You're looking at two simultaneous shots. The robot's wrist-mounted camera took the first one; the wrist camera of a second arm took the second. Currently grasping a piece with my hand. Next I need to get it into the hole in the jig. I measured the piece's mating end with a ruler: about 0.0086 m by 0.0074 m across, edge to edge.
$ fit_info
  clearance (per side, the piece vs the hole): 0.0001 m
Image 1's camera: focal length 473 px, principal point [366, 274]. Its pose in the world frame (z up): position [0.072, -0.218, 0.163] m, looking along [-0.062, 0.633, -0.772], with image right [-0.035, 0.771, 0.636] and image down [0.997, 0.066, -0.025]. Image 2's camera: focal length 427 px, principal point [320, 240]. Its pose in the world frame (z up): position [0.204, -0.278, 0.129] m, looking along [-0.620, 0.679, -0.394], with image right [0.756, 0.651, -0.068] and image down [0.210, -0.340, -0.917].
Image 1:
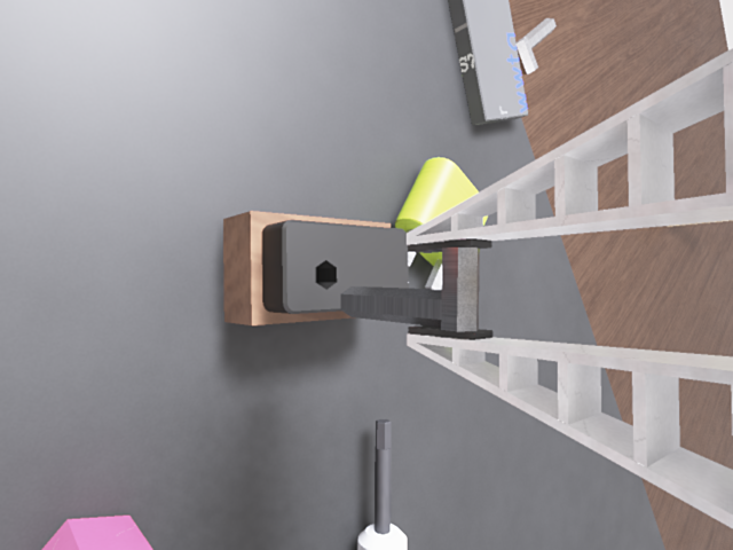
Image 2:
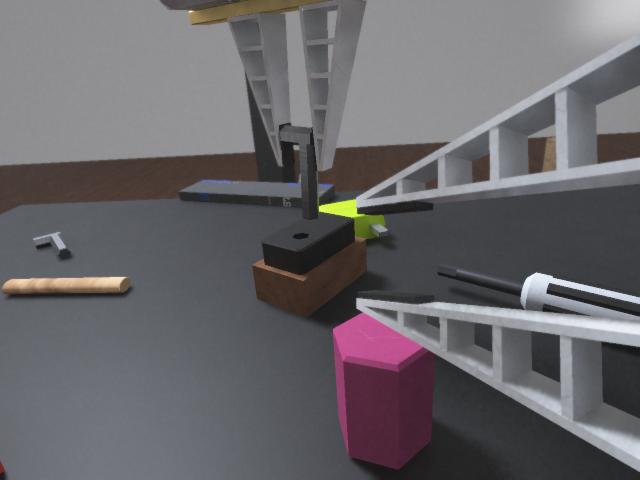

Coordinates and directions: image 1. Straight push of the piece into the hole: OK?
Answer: No. Shift the piece 7.7 mm toward the top of the picture. Then push it straight in.
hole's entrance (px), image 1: [326, 274]
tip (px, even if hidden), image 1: [350, 301]
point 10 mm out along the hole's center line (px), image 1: [346, 273]
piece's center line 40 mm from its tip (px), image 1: [467, 310]
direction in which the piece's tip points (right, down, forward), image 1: [-0.65, 0.00, 0.76]
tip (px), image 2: [311, 217]
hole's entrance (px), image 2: [300, 236]
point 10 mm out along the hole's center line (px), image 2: [298, 217]
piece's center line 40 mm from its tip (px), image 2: [307, 132]
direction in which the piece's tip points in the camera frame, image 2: [0.03, 0.92, 0.39]
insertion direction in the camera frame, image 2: [0.07, 0.92, 0.39]
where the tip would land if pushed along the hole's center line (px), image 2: [312, 238]
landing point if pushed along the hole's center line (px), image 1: [326, 300]
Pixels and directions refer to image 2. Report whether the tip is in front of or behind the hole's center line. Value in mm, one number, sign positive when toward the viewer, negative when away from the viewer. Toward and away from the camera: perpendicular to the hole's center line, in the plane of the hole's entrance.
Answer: +5.0
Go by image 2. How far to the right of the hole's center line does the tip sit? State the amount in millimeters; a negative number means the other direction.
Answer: +5.9
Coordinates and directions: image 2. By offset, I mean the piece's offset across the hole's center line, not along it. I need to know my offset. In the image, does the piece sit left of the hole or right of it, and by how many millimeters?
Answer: Right of it, 5.9 mm
